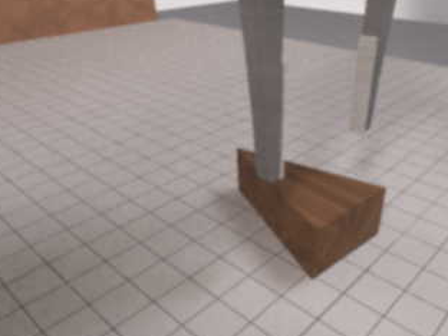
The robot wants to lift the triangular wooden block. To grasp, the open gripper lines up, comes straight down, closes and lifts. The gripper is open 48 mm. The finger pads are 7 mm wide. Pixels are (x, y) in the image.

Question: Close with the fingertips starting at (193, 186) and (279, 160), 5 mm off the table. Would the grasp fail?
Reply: Yes.
